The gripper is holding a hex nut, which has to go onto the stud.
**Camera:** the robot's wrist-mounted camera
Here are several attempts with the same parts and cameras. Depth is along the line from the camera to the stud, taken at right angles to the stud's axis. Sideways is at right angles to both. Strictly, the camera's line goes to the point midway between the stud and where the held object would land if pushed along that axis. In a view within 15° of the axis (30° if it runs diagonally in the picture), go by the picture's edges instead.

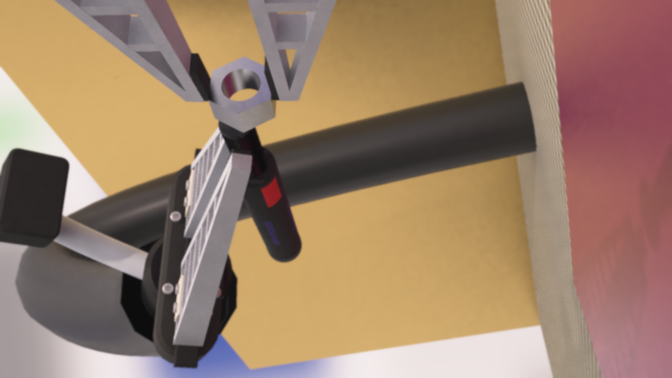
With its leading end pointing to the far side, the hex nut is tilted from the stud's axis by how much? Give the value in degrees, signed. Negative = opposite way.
-7
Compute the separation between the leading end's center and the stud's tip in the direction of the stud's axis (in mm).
8 mm

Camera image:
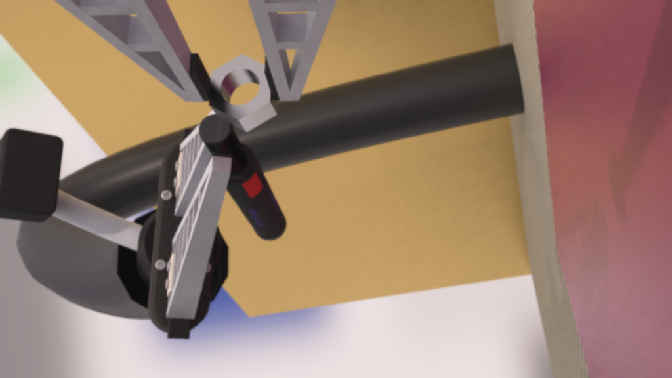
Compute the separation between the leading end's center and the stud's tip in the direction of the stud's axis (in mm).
19 mm

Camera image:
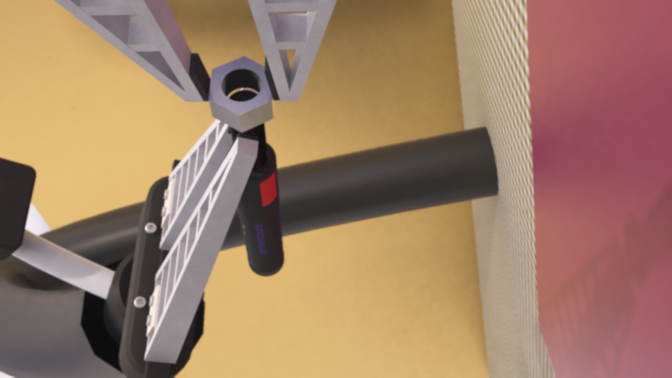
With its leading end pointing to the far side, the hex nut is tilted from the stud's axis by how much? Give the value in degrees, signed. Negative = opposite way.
0
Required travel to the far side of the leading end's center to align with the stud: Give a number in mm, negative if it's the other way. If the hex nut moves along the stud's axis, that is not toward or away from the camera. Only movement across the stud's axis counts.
0
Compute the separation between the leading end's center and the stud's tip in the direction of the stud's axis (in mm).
0 mm

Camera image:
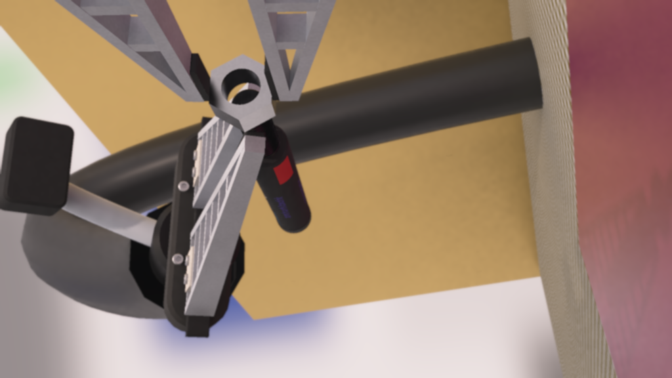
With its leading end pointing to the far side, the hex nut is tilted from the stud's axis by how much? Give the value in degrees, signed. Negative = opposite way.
0
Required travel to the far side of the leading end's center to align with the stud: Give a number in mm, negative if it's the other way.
0
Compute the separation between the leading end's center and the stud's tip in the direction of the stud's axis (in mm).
2 mm

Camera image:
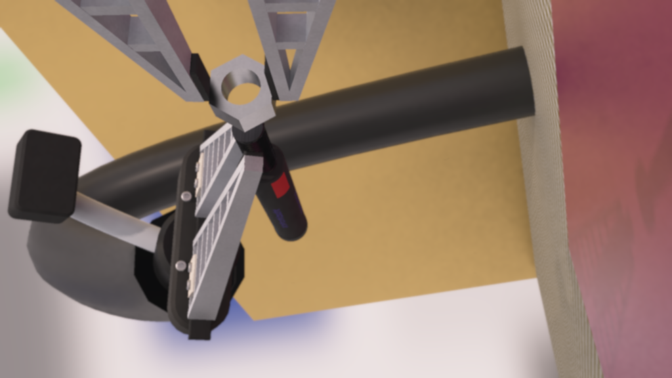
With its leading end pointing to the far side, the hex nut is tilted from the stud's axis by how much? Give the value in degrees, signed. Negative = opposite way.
0
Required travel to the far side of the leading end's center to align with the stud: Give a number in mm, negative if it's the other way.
1
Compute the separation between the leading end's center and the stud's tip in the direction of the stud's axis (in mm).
19 mm

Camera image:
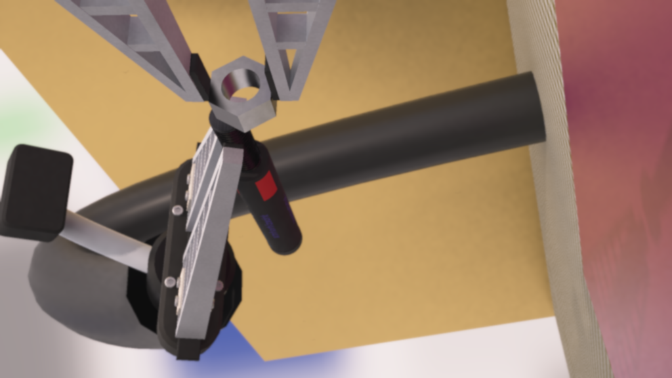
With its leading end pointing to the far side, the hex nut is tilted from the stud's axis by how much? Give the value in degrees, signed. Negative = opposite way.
-4
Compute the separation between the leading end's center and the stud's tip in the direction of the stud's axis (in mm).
7 mm

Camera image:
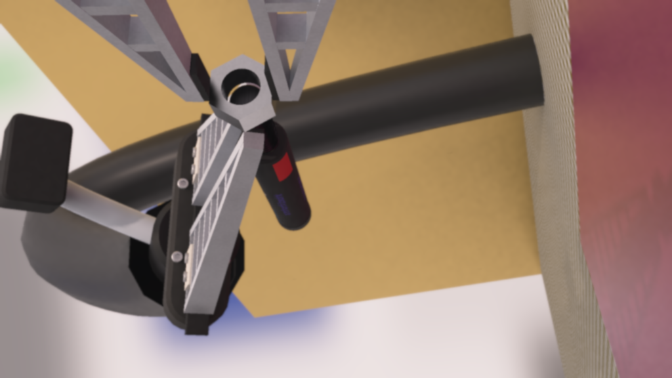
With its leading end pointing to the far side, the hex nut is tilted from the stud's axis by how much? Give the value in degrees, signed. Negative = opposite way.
0
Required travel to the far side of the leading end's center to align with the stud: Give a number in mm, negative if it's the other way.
0
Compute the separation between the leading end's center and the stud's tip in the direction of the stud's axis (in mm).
0 mm

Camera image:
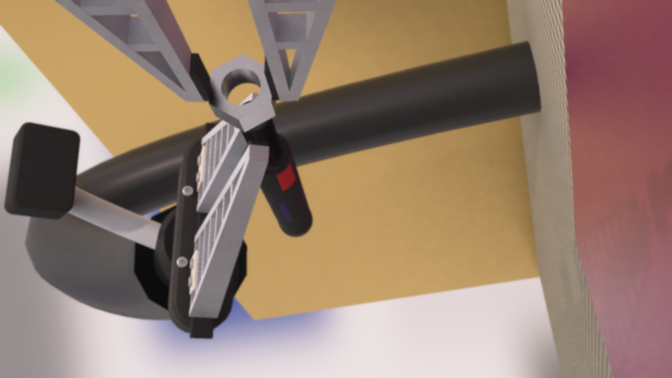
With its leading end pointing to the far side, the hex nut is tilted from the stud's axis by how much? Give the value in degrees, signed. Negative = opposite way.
0
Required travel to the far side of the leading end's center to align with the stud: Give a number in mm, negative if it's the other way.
0
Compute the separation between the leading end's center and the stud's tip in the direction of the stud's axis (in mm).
10 mm
